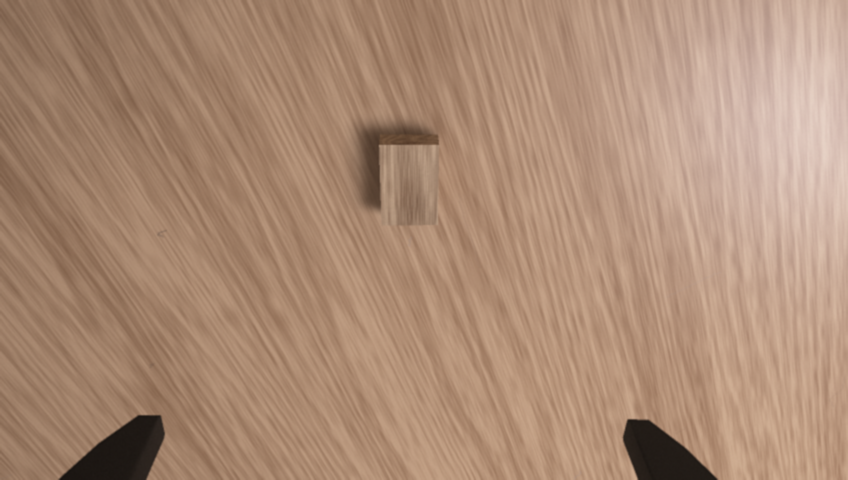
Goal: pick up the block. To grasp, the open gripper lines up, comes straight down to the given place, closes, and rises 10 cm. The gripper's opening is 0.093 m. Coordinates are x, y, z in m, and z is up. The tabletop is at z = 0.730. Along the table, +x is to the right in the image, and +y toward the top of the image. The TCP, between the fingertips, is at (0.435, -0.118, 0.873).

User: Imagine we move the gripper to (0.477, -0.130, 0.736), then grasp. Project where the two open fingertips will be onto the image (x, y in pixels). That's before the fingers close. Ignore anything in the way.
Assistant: (391, 185) and (627, 190)

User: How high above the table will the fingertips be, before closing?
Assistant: 0.006 m

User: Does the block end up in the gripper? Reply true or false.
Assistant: false

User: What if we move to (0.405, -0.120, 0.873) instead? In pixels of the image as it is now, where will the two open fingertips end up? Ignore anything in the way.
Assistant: (13, 434) and (477, 437)
